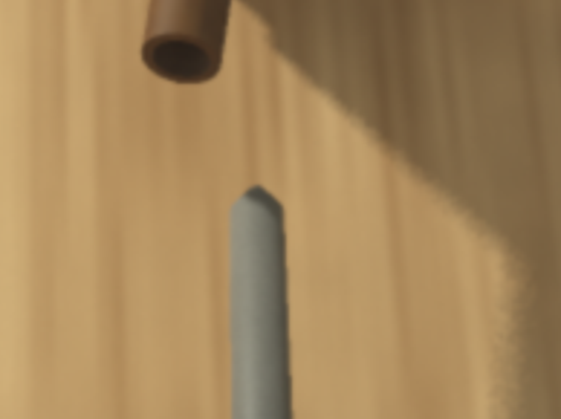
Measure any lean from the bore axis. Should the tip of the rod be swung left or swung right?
It should be swung right.

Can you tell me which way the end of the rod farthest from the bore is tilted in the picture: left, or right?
Right

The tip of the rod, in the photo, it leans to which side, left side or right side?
left

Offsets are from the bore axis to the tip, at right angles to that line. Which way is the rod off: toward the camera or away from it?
Away from the camera, 11.8 mm.

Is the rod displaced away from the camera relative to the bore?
Yes

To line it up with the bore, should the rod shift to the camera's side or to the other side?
the camera's side

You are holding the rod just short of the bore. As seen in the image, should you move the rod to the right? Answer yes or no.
No

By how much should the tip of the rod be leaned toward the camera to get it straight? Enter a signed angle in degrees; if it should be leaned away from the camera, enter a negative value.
19°
